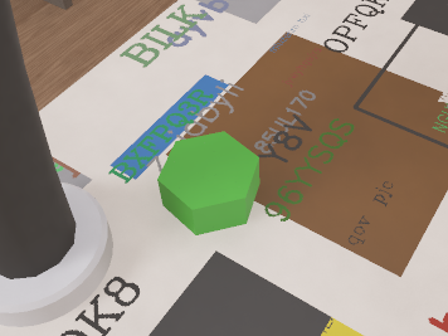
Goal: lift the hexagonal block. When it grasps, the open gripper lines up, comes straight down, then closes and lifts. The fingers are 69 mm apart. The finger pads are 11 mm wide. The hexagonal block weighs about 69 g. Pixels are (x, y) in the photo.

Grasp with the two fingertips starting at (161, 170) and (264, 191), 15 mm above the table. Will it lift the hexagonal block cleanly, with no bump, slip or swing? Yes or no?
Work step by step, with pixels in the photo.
Way in: clear.
The fingers overlap it by 12 mm from their tips.
Width at the pads: 55 mm
Once gripped, the pads press on it head-on.
Weight: about 69 g
Center of mass: (210, 181), 0 mm horizontally from the middle of where it's gripped
The pads can hold that.
Answer: Yes
